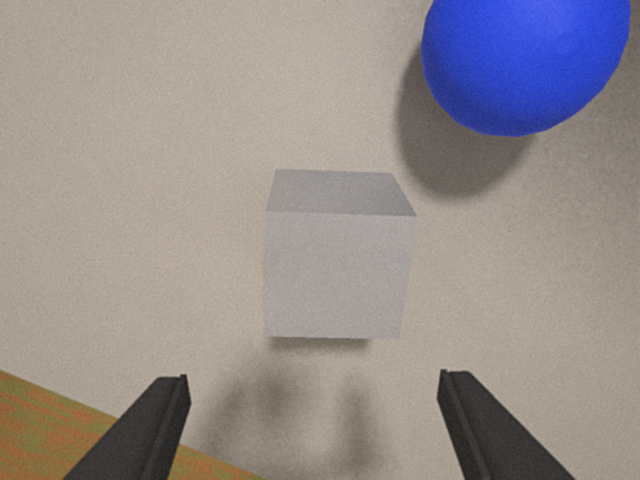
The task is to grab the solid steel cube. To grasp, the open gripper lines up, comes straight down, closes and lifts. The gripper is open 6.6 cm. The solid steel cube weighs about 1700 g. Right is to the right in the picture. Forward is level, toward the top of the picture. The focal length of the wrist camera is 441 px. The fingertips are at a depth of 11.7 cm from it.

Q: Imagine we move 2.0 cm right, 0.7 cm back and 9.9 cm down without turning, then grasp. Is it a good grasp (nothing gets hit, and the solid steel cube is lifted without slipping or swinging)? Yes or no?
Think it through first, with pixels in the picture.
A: Open fingertips: (284, 246) and (422, 244)
Their height above the table: 3.1 cm
Way in: a finger hits the solid steel cube at (277, 286).
Answer: No
